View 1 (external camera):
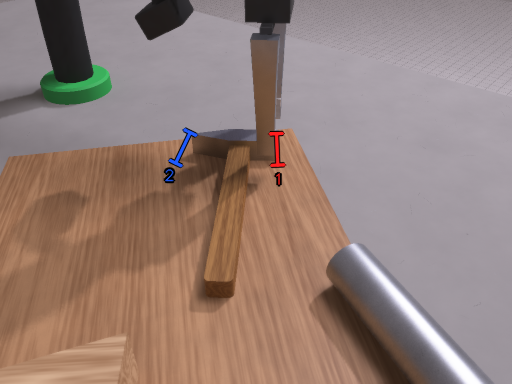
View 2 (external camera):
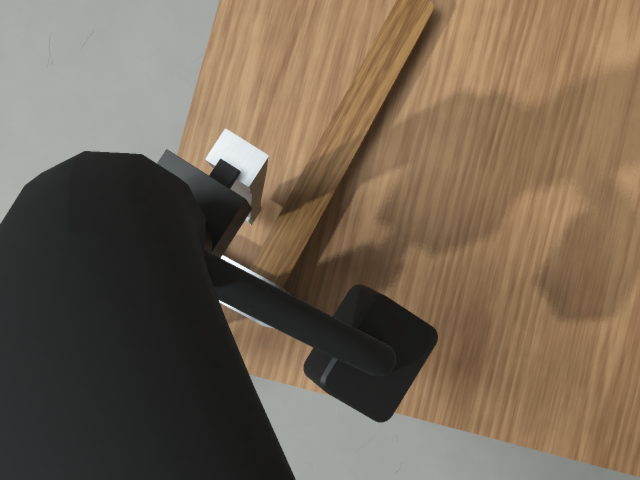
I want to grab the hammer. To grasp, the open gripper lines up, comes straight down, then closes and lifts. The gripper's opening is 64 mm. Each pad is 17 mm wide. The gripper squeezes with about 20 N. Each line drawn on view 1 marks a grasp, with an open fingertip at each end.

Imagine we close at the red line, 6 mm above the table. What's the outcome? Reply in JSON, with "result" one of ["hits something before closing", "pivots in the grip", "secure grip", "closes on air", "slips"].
{"result": "secure grip"}
